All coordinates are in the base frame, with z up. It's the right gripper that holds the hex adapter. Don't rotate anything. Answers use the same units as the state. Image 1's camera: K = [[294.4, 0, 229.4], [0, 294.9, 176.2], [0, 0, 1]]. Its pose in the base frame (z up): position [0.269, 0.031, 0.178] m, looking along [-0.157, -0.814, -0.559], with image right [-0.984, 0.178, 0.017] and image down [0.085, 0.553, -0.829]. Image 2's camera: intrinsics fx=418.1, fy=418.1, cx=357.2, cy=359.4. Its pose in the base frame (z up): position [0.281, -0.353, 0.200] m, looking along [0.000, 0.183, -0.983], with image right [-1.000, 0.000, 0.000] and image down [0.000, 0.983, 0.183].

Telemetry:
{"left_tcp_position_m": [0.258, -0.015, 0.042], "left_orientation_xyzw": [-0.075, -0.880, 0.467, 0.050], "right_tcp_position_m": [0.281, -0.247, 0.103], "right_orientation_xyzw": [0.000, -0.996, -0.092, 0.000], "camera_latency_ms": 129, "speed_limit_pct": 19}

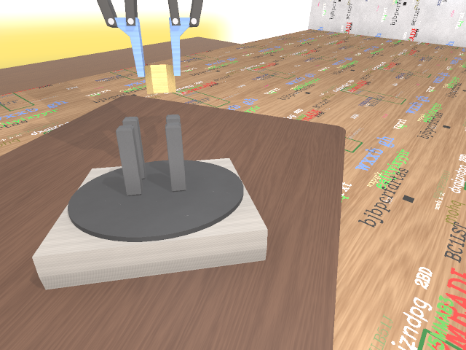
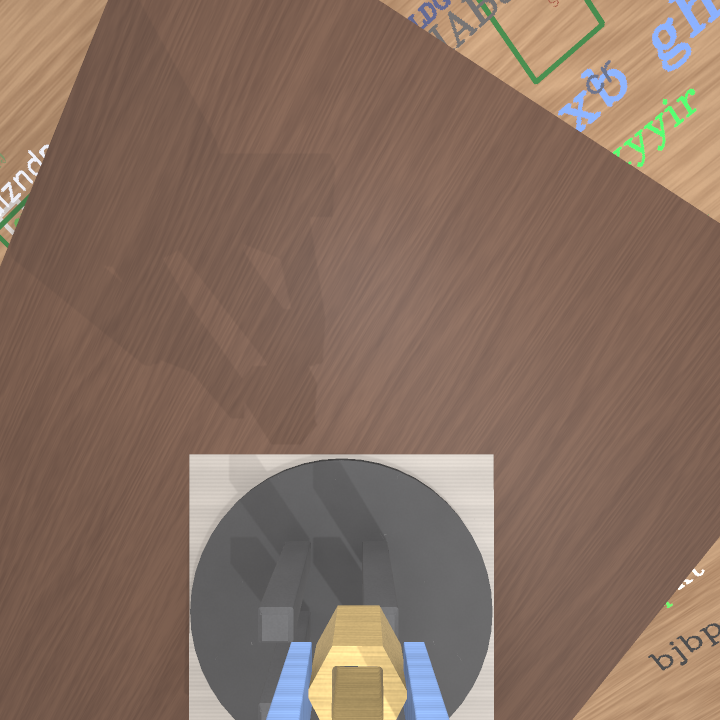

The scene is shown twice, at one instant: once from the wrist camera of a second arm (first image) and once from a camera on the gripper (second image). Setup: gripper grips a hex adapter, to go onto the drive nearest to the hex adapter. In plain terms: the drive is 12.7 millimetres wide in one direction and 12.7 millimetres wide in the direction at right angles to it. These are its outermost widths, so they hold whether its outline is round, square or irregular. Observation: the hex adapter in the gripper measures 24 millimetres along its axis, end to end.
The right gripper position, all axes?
[0.281, -0.247, 0.103]
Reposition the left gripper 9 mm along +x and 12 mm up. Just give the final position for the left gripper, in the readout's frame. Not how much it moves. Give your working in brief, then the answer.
Now at [0.258, -0.015, 0.042]
Move by [0.009, 0.000, 0.012]
x: 0.258 + 0.009 = 0.267
y: -0.015 + 0.000 = -0.015
z: 0.042 + 0.012 = 0.054
Final answer: [0.267, -0.015, 0.054]
